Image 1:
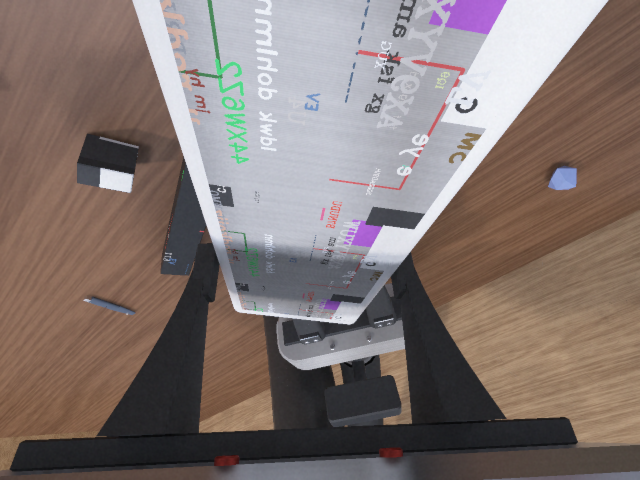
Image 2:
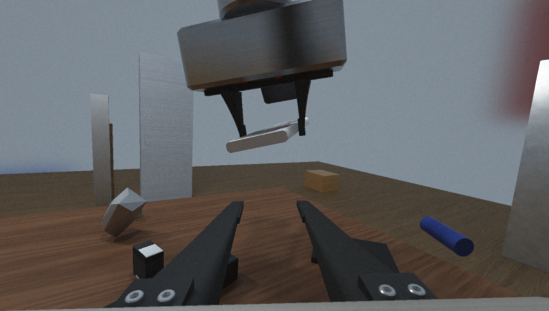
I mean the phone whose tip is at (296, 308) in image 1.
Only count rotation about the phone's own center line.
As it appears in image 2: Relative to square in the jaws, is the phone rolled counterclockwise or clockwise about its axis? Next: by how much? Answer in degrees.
6° counterclockwise
